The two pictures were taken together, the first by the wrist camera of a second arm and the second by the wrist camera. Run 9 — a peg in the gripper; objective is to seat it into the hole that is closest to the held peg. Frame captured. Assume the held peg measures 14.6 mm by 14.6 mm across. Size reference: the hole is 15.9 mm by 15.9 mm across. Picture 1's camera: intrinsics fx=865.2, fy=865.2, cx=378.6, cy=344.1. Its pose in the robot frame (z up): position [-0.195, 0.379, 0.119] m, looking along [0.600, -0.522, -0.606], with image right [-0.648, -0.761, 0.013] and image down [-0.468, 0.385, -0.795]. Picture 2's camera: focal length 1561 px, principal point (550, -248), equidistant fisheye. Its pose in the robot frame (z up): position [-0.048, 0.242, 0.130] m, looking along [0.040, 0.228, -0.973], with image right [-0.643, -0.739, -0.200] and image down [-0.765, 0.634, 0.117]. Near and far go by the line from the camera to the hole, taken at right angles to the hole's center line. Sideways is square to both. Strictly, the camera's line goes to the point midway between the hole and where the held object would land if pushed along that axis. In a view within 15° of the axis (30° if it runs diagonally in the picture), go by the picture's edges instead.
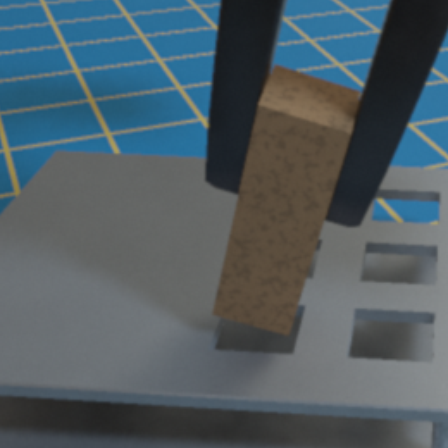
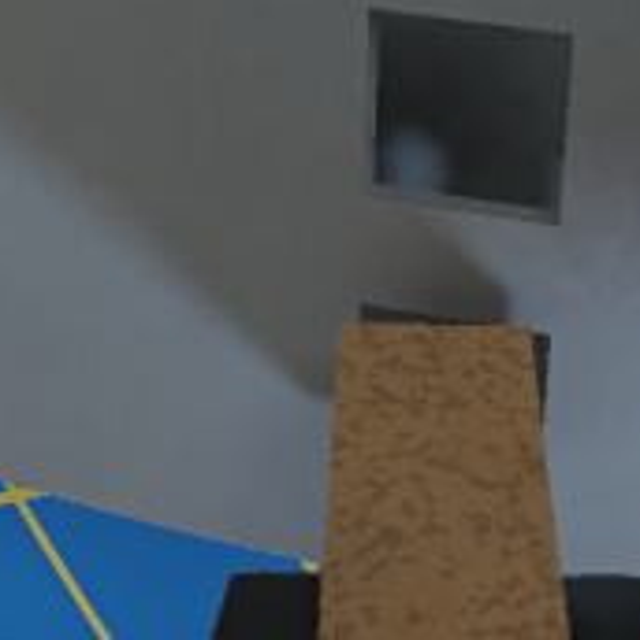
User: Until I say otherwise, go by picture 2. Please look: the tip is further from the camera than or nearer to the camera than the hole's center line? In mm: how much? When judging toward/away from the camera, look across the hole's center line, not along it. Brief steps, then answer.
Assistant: Picture 2: tip at (433, 399), hole at (449, 401)
Picture 1: tip at (257, 300), hole at (258, 326)
Let g be the gap along the axis, d the offset away from picture 2's camera, and s the offset to the right in picture 2
s ≈ -1.3 mm
In picture 2 it looks 0.5 mm out along the axis: 0.56 g + 0.83 d + 0.01 s = 0.5
In picture 1 it looks 5.0 mm out along the axis: 0.81 g - 0.48 d - 0.33 s = 5.0
Solving: g = 4.3 mm, d = -2.3 mm
Answer: Nearer, 2.3 mm
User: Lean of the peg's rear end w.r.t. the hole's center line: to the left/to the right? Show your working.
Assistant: Tip at (433, 399)
20 mm back along its center line: (437, 564)
If it were straight, that would be at (355, 538)
The difference has a component of 84.9 px to the right
At about 14.65 px/mm, that's 84.9 / 14.65 = 5.8 mm
Its rear end leans asin(5.8 / 20) = 17° that way, so its tip points to the left
Answer: Right
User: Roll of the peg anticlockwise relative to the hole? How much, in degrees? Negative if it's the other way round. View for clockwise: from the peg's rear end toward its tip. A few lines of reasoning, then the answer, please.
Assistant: Across its tip, its midline runs from (340, 397) to (525, 400)
Matched to the hole, that would run from (340, 396) to (525, 400)
So it's rolled about 1° anticlockwise
Answer: +1
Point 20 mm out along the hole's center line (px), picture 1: (250, 235)
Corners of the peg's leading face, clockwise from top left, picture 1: (228, 267), (300, 287), (288, 335), (211, 314)
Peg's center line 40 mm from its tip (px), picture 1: (306, 118)
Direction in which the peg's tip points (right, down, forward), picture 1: [-0.29, 0.70, 0.66]
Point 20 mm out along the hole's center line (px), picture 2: (377, 534)
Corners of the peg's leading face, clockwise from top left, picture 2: (340, 322), (529, 325), (521, 469), (341, 466)
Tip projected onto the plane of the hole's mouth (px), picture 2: (447, 374)
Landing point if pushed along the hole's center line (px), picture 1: (259, 318)
